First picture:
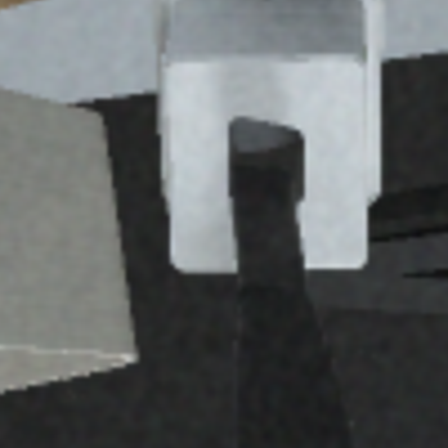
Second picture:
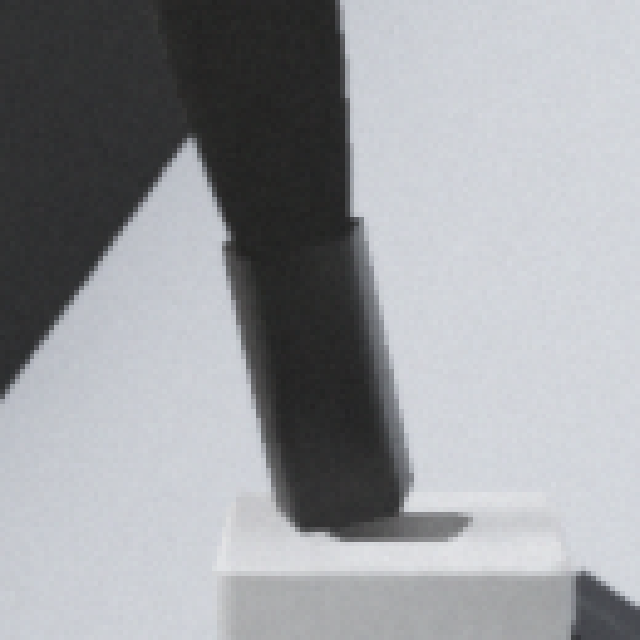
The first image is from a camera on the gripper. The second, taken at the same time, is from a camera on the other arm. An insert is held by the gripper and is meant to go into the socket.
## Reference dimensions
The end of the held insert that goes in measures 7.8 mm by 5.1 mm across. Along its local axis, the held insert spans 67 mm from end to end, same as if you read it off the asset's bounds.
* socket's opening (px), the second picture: [393, 526]
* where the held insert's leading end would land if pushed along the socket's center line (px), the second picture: [348, 525]
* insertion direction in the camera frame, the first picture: [0.00, -0.51, 0.86]
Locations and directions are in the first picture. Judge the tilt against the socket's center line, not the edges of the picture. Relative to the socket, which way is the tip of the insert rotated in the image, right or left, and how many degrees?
Left, 6 degrees
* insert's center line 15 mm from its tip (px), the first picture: [277, 319]
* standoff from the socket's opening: 0.1 cm
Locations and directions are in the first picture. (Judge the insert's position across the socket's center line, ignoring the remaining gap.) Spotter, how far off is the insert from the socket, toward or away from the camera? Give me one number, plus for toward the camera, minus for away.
-3 mm
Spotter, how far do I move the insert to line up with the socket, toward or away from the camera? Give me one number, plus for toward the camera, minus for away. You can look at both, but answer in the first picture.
+3 mm
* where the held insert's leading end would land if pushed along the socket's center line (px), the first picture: [263, 196]
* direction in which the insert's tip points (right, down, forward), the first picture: [-0.09, -0.65, 0.75]
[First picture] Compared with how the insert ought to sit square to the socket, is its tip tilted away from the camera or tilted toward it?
Toward it
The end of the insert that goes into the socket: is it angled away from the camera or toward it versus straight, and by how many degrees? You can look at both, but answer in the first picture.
Toward the camera, 10°
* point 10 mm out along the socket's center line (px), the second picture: [393, 346]
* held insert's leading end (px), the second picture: [347, 510]
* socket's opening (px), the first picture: [266, 167]
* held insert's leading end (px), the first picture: [262, 200]
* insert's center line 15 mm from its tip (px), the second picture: [295, 247]
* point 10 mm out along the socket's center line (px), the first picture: [264, 223]
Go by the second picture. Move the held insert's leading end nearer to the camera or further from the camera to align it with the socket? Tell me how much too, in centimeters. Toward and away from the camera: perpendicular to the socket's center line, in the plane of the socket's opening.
0.0 cm
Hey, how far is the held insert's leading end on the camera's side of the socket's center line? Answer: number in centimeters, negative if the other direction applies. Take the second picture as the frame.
0.0
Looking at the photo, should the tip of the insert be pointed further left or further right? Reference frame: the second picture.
It should be pointed further left.
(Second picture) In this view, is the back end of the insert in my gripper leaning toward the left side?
Yes
